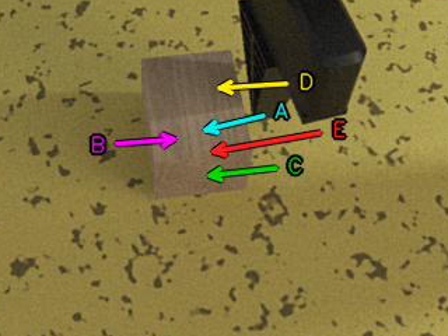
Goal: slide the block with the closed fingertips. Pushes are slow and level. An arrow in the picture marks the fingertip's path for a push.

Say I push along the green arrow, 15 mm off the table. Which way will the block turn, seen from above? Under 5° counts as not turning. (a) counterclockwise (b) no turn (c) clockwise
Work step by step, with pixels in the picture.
The push goes from (275, 168) to (209, 175).
In the picture, it goes mostly left.
The center of mass is at (193, 124). Projected to the push's height, it's at (193, 131).
The push's line passes below the center of mass.
Pushing left, below the center of mass, turns it clockwise.
Answer: c
